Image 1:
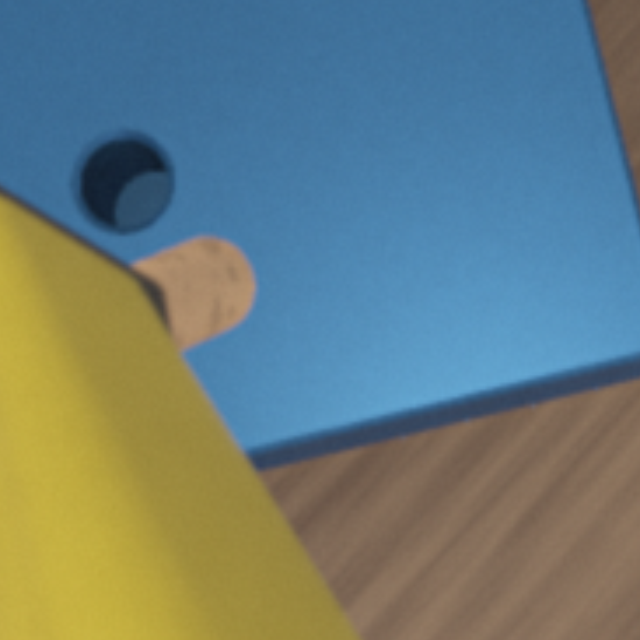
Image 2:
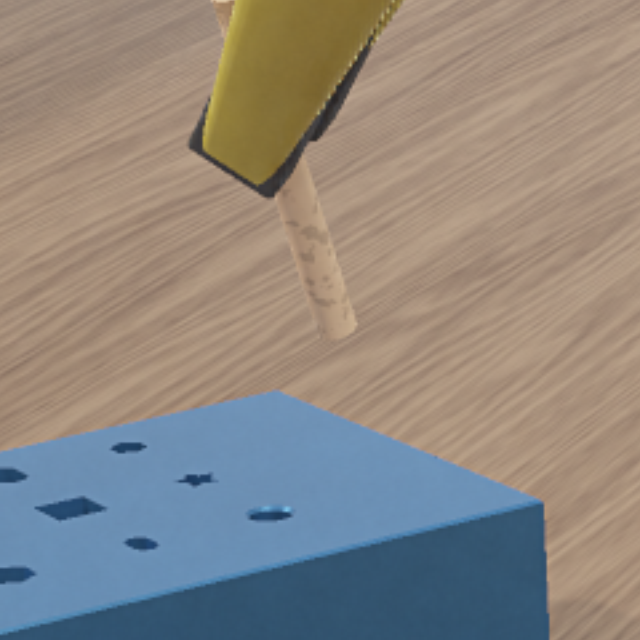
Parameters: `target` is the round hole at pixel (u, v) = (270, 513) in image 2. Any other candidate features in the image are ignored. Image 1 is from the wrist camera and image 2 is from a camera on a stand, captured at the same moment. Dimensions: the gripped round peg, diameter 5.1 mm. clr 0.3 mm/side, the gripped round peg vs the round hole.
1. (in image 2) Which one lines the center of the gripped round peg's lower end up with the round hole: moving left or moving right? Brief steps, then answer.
Tip at [337, 328], round hole at [270, 513]
Gap along the axis ≈ 25.9 mm
Pushed straight in, it lands at [348, 523]
Its miss has a component of 77.6 px right
Scale that way ≈ 7.75 px/mm
Offset = 77.6 / 7.75 = 10.0 mm
Final answer: left
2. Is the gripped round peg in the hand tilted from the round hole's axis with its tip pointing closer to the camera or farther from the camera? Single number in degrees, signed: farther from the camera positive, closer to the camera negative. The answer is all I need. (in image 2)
+18
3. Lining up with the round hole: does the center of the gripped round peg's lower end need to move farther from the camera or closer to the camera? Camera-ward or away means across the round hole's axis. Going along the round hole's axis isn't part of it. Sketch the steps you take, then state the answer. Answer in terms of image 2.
Tip at [337, 328], round hole at [270, 513]
Gap along the axis ≈ 25.9 mm
Pushed straight in, it lands at [348, 523]
Its miss has a component of 14.5 px closer to the camera
Scale that way ≈ 2.36 px/mm
Offset = 14.5 / 2.36 = 6.1 mm
Final answer: farther
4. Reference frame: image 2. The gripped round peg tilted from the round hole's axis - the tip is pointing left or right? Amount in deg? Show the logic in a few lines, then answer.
Tip at [337, 328]
20 mm back along its center line: [296, 198]
If it were straight, that would be at [328, 173]
The difference has a component of 33.5 px left
At about 8.05 px/mm, that's 33.5 / 8.05 = 4.2 mm
Its back end leans asin(4.2 / 20) = 12° that way, so its tip points right
Final answer: 12° right
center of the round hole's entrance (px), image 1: [122, 181]
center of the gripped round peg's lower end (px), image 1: [209, 284]
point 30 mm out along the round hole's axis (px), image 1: [51, 115]
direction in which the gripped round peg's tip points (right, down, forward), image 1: [0.47, -0.21, 0.86]
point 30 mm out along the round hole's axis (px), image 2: [255, 289]
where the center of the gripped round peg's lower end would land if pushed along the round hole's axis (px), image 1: [249, 318]
